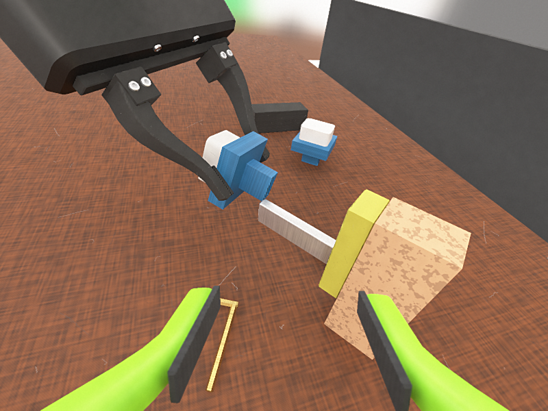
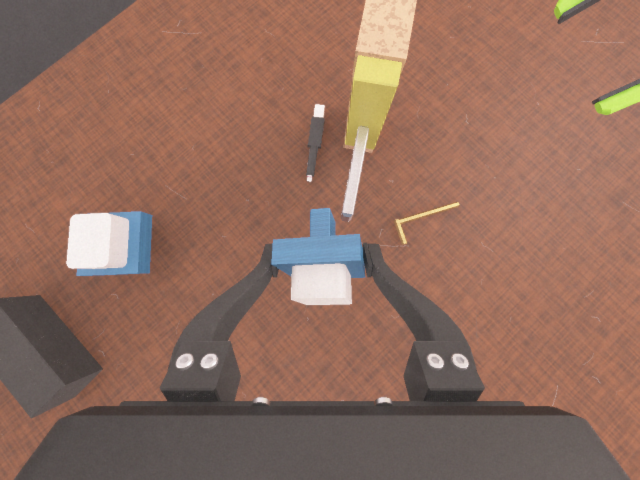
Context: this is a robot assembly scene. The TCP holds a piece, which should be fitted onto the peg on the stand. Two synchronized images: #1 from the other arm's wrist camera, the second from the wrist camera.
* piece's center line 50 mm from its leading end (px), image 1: [214, 155]
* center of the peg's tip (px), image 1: [260, 209]

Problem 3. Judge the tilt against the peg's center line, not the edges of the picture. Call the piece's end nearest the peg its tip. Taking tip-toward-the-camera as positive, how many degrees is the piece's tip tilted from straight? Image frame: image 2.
-11.6 degrees
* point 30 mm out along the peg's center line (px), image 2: [337, 264]

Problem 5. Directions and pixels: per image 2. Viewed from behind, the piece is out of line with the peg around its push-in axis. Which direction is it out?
Counterclockwise
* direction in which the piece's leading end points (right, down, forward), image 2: [0.00, -0.95, 0.33]
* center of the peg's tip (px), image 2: [345, 219]

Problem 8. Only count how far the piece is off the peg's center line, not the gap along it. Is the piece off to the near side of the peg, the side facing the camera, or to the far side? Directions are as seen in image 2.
near

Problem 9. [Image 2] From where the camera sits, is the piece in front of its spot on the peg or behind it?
in front
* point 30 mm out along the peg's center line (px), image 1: [230, 191]

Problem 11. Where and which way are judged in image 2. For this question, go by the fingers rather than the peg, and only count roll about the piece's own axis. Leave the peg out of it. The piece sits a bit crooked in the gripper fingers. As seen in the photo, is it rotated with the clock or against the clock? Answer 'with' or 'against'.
against

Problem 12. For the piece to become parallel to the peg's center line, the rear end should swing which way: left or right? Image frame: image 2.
left

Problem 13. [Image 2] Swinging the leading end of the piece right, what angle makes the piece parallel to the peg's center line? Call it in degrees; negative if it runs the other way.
11.1
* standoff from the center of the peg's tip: 3.1 mm
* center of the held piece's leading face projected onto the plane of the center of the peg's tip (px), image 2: [324, 211]

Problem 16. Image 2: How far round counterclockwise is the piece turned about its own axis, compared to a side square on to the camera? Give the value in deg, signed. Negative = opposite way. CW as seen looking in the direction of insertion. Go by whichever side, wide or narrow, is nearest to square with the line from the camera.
10.9

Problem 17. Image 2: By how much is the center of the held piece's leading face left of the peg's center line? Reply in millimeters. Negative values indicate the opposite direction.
14.3
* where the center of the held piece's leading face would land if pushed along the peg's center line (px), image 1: [273, 189]
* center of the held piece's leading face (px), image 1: [270, 187]
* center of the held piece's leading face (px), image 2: [323, 216]

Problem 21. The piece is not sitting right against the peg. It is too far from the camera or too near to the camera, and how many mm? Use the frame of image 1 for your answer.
Too far from the camera, by 2.0 mm.

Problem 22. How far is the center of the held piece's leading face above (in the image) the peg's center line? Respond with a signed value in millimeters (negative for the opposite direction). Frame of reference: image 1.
17.8

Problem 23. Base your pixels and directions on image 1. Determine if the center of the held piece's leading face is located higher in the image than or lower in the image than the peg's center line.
higher
